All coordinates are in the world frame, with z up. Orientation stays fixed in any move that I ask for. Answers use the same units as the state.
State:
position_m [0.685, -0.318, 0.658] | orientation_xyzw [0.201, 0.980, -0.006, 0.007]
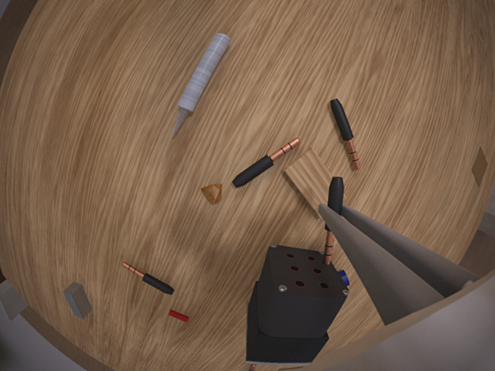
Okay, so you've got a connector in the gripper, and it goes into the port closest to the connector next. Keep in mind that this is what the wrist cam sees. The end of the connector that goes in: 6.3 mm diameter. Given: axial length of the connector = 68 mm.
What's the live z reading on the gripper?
0.658
